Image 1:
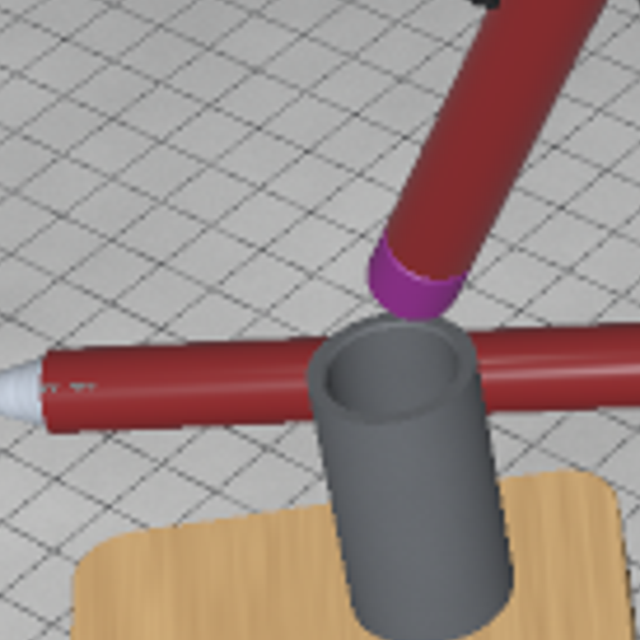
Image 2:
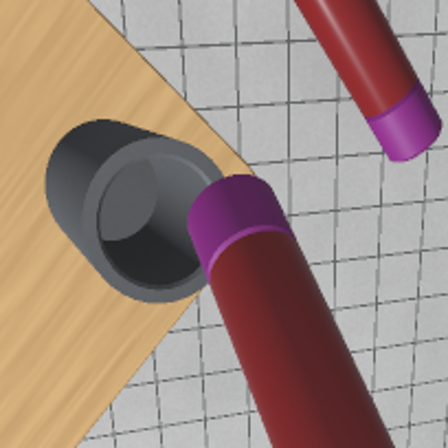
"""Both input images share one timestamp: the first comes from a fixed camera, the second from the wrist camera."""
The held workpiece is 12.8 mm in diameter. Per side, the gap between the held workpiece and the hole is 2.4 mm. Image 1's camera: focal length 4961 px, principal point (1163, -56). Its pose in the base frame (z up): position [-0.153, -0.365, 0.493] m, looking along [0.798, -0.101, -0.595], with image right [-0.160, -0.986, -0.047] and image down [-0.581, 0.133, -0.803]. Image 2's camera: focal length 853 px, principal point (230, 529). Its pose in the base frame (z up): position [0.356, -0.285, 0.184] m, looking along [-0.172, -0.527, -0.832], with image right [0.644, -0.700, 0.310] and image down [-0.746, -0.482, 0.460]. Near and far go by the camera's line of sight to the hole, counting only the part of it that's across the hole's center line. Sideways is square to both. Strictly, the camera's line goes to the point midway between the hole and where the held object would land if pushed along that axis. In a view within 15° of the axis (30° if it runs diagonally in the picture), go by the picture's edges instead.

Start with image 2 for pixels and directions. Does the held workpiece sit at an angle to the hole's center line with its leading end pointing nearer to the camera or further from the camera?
nearer
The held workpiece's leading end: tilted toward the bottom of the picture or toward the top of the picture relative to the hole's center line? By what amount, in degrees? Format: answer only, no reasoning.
up, 25°
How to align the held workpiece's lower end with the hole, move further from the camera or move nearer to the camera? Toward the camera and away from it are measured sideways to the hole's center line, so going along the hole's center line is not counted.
nearer
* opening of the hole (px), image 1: (391, 367)
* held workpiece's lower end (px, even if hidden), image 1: (411, 282)
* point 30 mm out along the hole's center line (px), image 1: (359, 193)
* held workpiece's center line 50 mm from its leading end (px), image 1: (505, 90)
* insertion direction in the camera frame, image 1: [0.05, 0.80, 0.59]
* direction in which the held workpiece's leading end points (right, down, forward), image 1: [-0.35, 0.54, 0.77]
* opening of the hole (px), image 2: (160, 224)
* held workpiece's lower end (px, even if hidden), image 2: (230, 210)
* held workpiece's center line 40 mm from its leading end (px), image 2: (327, 436)
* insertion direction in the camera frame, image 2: [-0.31, -0.46, 0.83]
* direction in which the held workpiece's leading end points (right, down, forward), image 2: [-0.28, -0.83, 0.48]
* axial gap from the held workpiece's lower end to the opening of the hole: 8.0 mm
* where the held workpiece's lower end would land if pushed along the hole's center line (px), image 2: (213, 202)
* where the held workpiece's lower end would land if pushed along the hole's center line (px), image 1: (419, 327)
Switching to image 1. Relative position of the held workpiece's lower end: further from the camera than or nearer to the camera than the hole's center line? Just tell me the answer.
further
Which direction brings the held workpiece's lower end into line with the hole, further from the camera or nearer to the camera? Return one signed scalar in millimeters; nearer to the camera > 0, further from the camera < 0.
7.0
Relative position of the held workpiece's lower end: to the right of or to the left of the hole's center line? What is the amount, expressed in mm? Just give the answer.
right, 4.6 mm
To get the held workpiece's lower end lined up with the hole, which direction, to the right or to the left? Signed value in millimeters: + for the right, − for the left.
-4.6
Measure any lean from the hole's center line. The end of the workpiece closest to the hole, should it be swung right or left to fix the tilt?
It should be swung right.
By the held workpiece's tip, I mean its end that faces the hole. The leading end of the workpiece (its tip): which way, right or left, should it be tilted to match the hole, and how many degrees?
Right, 18°
